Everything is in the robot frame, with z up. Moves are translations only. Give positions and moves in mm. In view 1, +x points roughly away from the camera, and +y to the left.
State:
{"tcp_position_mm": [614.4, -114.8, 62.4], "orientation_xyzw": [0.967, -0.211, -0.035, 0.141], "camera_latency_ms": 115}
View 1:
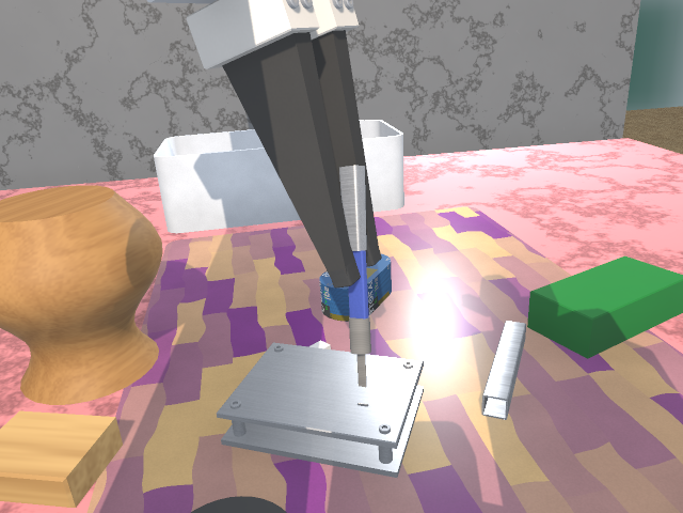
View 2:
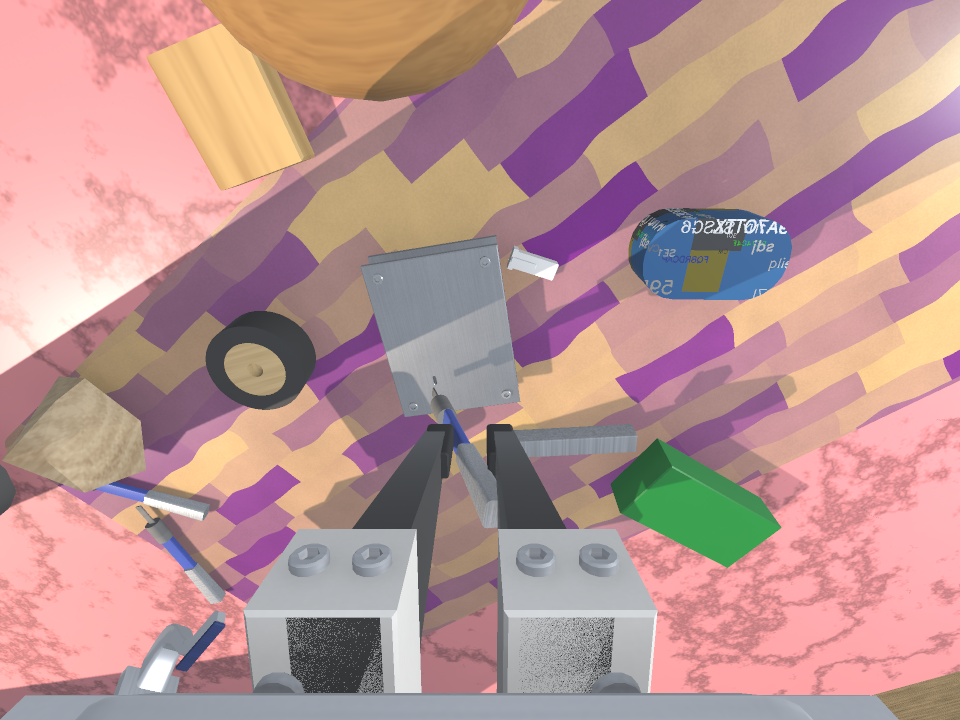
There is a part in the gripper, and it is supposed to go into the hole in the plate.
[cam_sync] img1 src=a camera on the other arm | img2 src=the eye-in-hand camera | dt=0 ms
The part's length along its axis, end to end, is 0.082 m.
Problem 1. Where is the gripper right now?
[614.4, -114.8, 62.4]
